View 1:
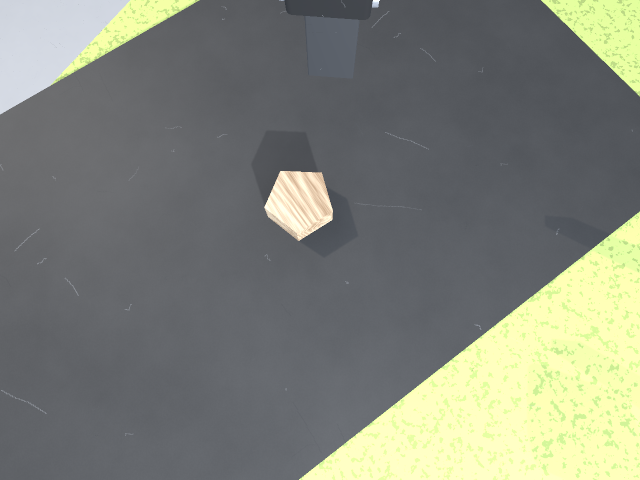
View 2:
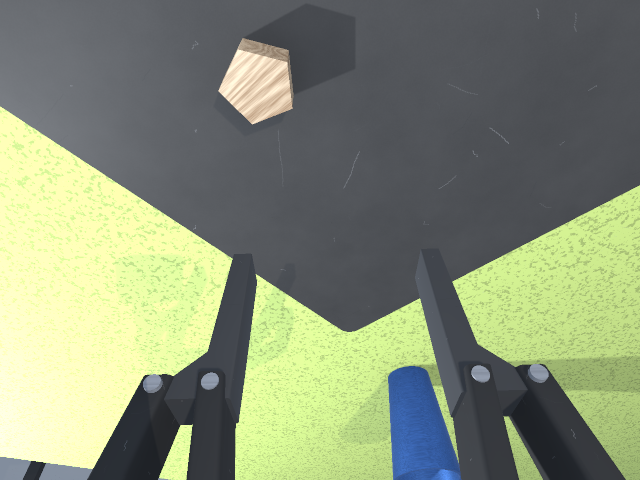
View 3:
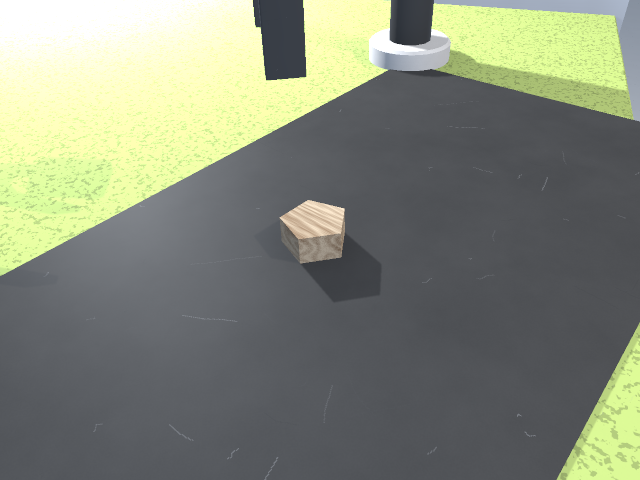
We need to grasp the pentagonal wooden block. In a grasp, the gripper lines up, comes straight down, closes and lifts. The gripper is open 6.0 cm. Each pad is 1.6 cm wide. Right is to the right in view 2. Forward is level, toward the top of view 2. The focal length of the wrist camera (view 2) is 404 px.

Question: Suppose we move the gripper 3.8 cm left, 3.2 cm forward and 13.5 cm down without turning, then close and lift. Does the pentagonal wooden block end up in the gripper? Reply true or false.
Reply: true

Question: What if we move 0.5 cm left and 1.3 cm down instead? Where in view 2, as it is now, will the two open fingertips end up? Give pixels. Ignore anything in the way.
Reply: (246, 244) and (399, 240)

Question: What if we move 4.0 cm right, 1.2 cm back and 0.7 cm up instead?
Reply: (363, 302) and (523, 298)
